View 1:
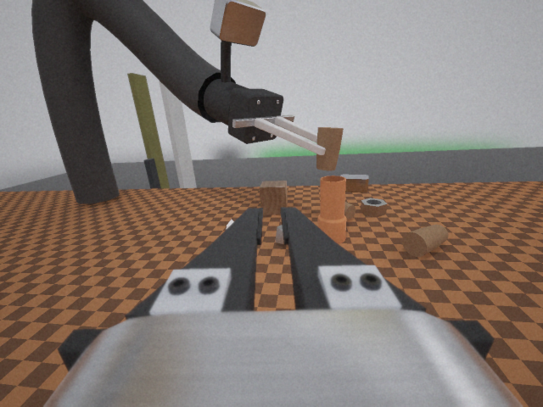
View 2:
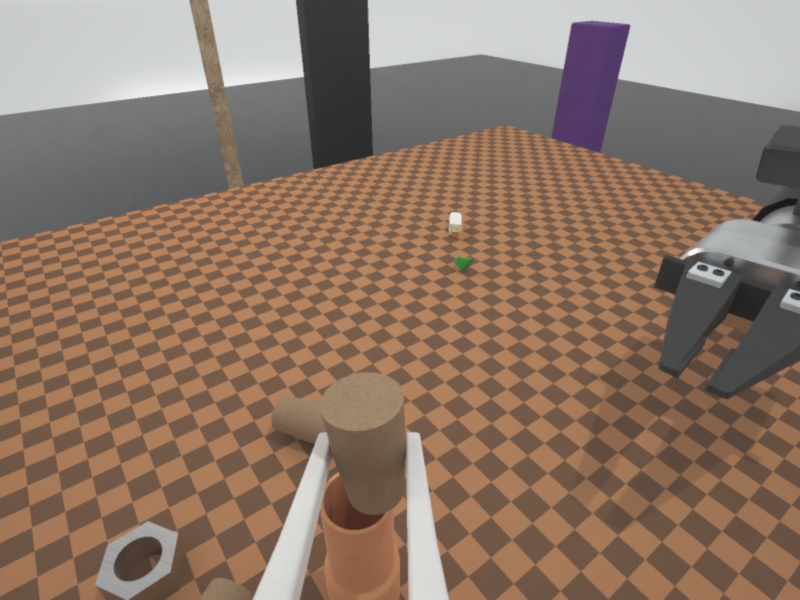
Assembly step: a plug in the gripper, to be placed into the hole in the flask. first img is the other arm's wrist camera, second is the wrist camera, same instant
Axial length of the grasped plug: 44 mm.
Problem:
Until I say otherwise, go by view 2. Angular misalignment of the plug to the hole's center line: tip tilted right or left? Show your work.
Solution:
Tip at (376, 489)
30 mm back along its center line: (366, 430)
If it were straight, that would be at (373, 434)
The difference has a component of 6.3 px left
At about 3.05 px/mm, that's 6.3 / 3.05 = 2.1 mm
Its tail end leans asin(2.1 / 30) = 4° that way, so its tip points right
So: Right

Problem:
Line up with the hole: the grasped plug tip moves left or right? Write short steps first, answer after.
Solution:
Tip at (376, 489), hole at (356, 498)
Gap along the axis ≈ 12.7 mm
Pushed straight in, it lands at (377, 509)
Its miss has a component of 19.6 px right
Scale that way ≈ 2.63 px/mm
Offset = 19.6 / 2.63 = 7.5 mm
So: Left

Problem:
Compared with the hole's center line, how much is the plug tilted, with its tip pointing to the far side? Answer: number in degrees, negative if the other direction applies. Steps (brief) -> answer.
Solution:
If it were straight, the plug would be seen about 34° from end-on
It's seen about 38° from end-on
Its tail end leans 38 - 34 = 4° to the far side, so its tip points to the near side
So: -4

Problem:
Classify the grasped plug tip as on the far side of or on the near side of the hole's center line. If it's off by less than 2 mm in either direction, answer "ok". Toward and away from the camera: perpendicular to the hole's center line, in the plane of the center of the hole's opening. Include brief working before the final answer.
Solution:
View 2: tip at (376, 489), hole at (356, 498)
View 1: tip at (325, 168), hole at (333, 178)
Let g be the gap along the axis, d the offset away from view 2's camera, and s the offset to the right in view 2
s ≈ 7.4 mm
In view 2 it looks 2.1 mm out along the axis: 0.54 g + 0.84 d - 0.03 s = 2.1
In view 1 it looks 11.1 mm out along the axis: 0.97 g - 0.1 d - 0.23 s = 11.1
Solving: g = 12.6 mm, d = -5.4 mm
So: Near side
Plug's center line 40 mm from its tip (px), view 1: (330, 131)
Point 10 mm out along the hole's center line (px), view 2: (355, 482)
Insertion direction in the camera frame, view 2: [0.00, 0.82, 0.57]
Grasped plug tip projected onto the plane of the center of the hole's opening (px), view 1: (325, 179)
